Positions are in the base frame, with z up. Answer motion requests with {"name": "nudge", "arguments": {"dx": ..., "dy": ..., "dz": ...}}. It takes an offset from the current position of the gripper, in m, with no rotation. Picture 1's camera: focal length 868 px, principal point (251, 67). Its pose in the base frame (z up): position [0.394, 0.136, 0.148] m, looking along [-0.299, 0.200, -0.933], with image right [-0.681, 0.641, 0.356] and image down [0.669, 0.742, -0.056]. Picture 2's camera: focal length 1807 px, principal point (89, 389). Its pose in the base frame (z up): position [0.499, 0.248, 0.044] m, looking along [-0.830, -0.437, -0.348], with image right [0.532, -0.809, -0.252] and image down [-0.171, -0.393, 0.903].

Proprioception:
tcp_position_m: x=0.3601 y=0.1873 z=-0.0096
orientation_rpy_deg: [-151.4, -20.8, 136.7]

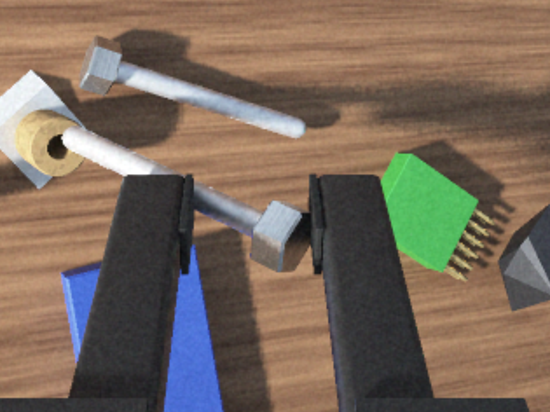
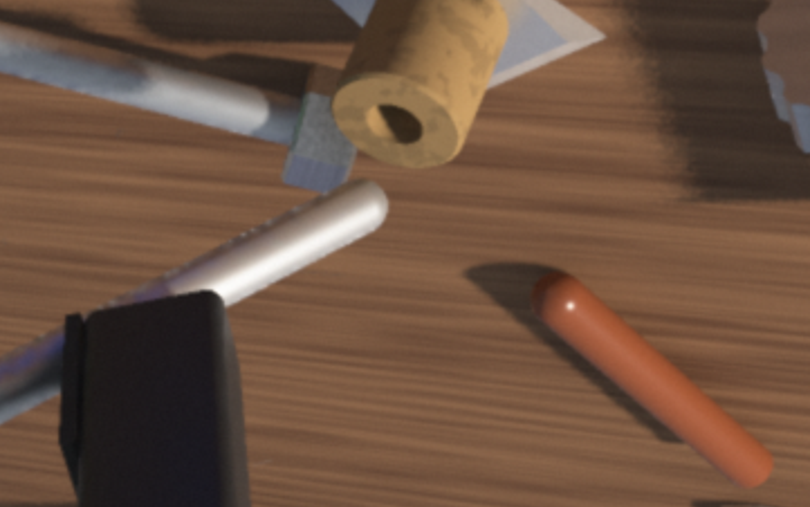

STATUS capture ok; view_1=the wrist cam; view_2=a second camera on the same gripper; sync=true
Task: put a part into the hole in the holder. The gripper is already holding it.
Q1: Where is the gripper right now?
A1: x=0.3601 y=0.1873 z=-0.0096
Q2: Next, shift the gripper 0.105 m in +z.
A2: {"name": "nudge", "arguments": {"dx": 0.0000, "dy": 0.0000, "dz": 0.1050}}
